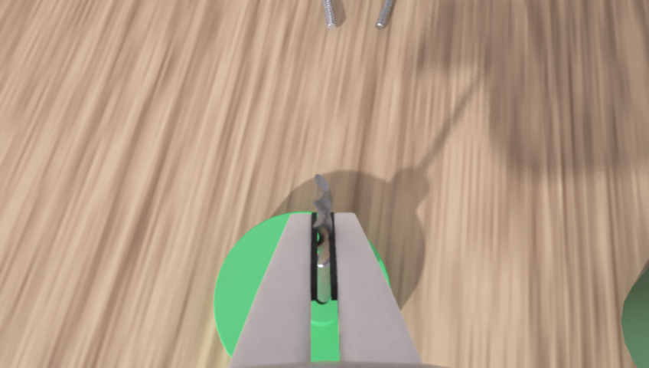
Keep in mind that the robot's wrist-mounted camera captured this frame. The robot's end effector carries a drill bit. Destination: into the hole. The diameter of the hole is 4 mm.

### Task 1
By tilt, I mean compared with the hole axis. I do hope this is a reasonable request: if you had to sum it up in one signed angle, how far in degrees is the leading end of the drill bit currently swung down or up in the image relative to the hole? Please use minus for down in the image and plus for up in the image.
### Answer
-11°
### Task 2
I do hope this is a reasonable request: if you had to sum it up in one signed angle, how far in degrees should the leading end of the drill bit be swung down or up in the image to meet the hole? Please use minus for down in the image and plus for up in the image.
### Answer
+11°
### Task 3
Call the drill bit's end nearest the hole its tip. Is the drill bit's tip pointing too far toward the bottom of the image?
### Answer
Yes
